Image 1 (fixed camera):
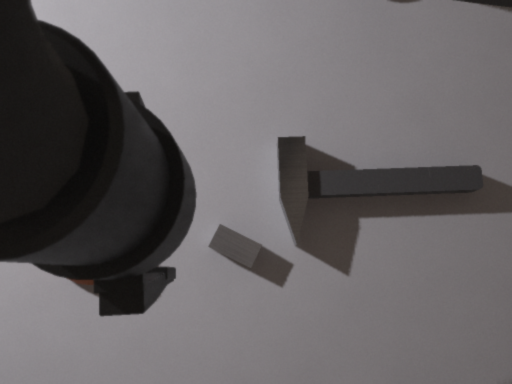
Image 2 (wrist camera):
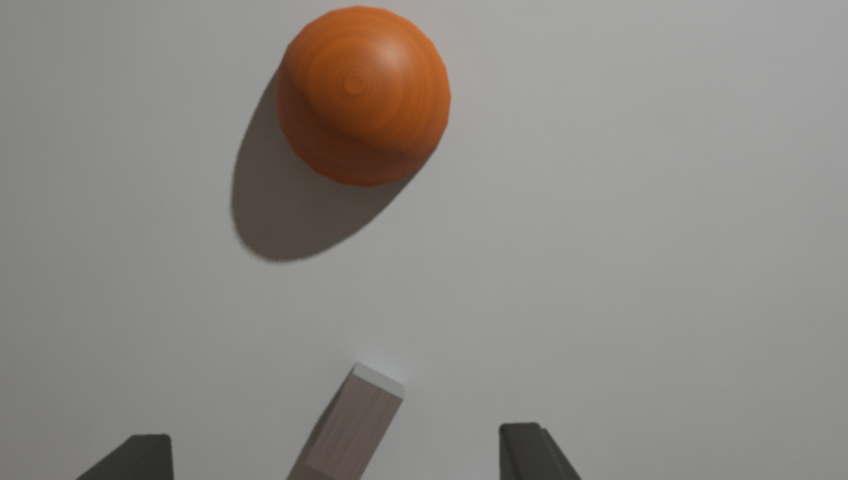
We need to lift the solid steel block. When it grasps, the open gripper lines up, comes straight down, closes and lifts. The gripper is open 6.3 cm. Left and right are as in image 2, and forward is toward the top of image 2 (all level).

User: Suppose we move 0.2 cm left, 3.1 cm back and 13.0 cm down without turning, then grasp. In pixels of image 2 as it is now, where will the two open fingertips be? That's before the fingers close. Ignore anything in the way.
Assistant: (305, 386) and (450, 382)

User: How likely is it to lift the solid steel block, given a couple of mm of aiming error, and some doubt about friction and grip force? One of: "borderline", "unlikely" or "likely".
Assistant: likely
